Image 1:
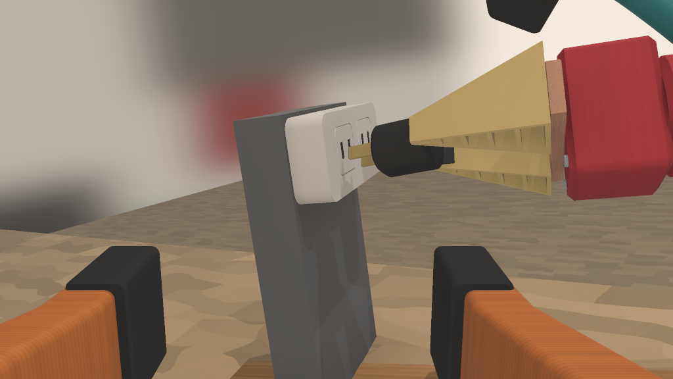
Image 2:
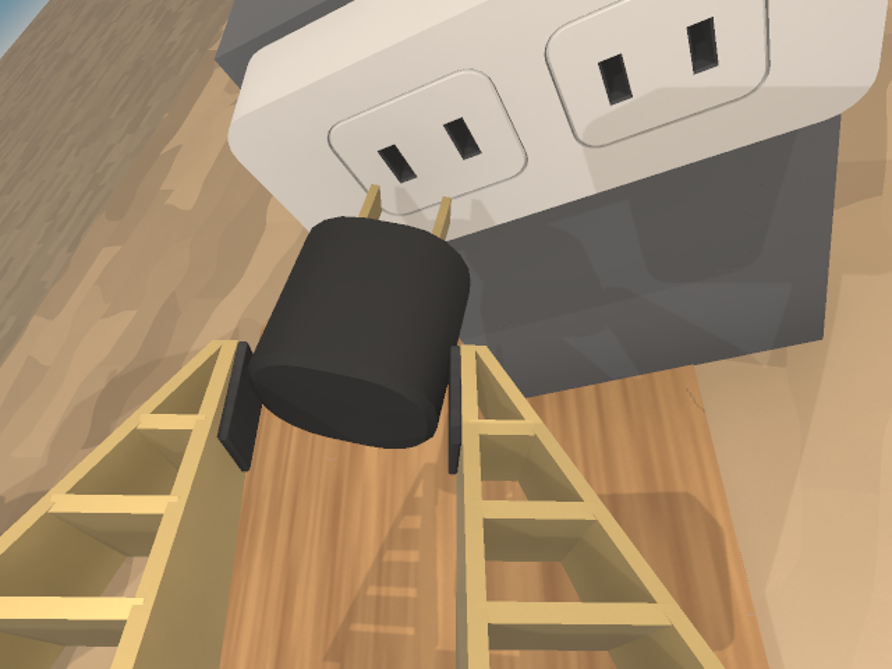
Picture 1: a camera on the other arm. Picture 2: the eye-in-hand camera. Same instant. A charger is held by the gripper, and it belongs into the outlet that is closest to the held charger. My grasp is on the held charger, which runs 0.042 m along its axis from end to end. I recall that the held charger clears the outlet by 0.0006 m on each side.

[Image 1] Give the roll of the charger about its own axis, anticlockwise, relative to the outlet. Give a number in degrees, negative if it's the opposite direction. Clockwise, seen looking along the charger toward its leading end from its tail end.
-28
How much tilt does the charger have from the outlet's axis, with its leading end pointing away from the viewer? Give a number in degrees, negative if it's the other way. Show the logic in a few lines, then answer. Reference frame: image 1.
If it were straight, the charger would be seen about 73° from end-on
It's seen about 63° from end-on
Its tail end leans 73 - 63 = 10° toward the viewer, so its leading end points away from the viewer
Answer: 10
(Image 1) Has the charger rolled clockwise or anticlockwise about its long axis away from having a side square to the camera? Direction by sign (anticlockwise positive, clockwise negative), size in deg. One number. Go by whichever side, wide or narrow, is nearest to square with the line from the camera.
-23
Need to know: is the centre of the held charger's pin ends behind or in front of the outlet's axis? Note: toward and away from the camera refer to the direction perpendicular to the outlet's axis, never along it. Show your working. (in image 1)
Image 1: leading end at (355, 157), outlet at (346, 148)
Image 2: leading end at (411, 202), outlet at (429, 152)
Let g be the gap along the axis, d the offset away from image 1's camera, and s the offset downward in image 1
s ≈ 4.8 mm
In image 1 it looks 4.1 mm out along the axis: 0.95 g + 0.3 d = 4.1
In image 2 it looks -2.9 mm across the axis (right is positive): 0.93 d + 0.37 s = -2.9
Solving: g = 5.9 mm, d = -5.0 mm
Answer: in front
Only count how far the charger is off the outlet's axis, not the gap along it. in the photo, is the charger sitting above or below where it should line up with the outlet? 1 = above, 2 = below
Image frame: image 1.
2
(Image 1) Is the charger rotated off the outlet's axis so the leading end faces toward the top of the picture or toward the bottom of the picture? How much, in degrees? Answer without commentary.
down, 5°
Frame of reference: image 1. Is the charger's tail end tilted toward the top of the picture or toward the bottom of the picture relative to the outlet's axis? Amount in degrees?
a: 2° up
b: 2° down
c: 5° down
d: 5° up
d
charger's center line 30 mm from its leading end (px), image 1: (410, 146)
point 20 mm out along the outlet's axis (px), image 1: (384, 144)
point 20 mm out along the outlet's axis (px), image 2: (427, 239)
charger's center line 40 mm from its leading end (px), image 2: (344, 399)
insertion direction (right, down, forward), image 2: [0.00, -0.84, 0.53]
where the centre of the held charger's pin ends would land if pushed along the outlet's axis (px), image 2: (413, 179)
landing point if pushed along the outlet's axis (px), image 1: (343, 158)
